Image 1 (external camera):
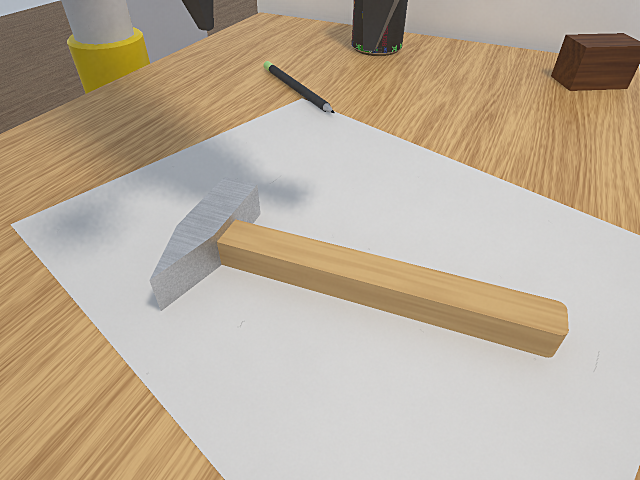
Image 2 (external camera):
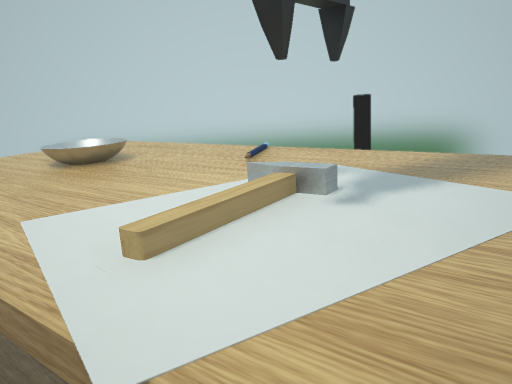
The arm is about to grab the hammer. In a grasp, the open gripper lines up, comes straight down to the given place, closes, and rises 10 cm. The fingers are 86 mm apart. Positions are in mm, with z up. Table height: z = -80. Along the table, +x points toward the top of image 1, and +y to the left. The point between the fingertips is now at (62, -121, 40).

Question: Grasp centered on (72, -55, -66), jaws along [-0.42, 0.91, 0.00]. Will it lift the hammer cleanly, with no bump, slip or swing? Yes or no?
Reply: No
